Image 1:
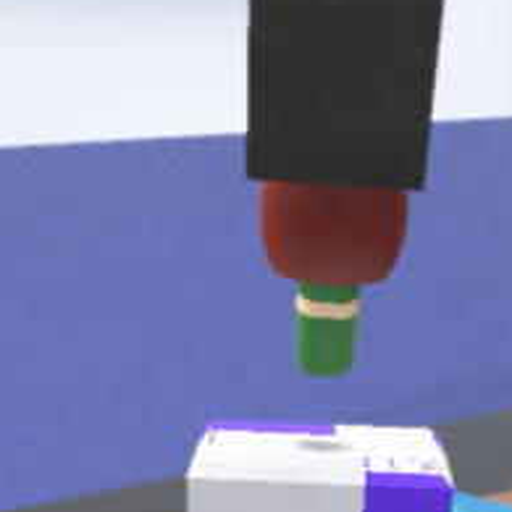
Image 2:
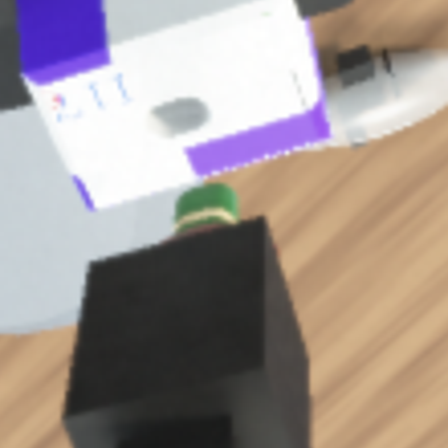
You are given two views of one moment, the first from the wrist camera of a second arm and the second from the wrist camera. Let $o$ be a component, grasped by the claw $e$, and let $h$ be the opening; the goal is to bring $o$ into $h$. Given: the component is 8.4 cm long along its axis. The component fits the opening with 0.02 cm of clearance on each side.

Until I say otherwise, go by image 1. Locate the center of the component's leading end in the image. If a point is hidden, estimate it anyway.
[324, 366]

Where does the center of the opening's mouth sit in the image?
[329, 444]

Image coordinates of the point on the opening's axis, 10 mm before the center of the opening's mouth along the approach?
[333, 359]

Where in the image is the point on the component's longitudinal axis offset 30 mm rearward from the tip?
[339, 120]

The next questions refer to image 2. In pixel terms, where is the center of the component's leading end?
[206, 202]

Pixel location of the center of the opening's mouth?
[176, 120]

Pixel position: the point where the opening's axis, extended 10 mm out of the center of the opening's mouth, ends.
[185, 183]

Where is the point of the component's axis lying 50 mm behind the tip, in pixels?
[192, 426]

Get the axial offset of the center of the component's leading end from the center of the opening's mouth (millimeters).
8 mm

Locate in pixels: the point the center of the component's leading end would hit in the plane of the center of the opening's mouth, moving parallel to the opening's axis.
[199, 151]

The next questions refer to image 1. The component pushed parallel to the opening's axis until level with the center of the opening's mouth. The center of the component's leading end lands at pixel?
[321, 432]

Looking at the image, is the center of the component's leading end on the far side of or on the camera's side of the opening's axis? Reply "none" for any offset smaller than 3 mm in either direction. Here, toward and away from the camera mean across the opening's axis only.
Far side

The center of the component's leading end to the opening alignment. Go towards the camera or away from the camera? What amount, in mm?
Towards, 5 mm

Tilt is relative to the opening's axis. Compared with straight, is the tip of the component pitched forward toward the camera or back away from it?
The tip is pitched back away from the camera.

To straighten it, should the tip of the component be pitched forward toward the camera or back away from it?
The tip should be pitched forward toward the camera.
